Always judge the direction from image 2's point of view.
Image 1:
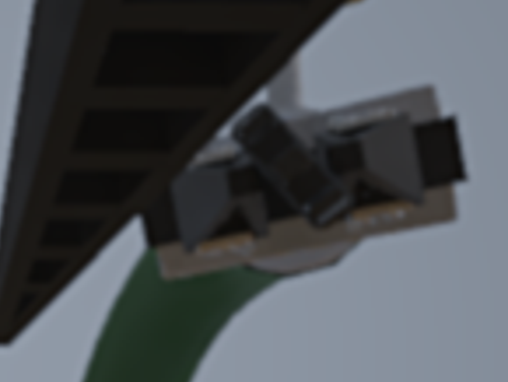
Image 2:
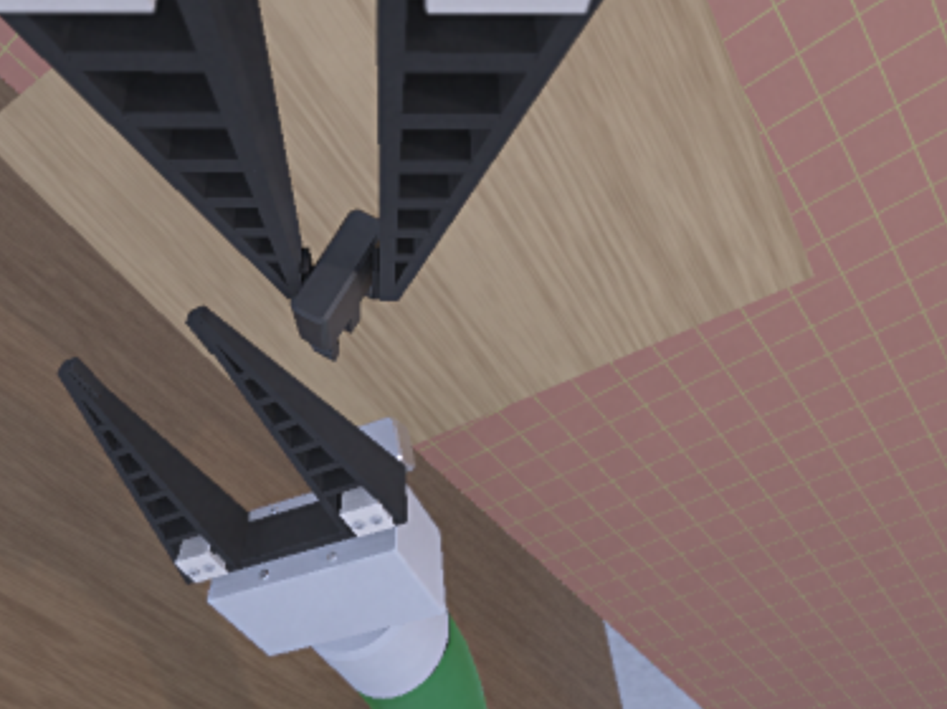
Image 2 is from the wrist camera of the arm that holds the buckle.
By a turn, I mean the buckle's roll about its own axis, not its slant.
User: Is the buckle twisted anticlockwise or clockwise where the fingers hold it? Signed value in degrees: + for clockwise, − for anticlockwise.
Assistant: 28.7

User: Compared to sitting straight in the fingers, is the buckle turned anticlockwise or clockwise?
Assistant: clockwise
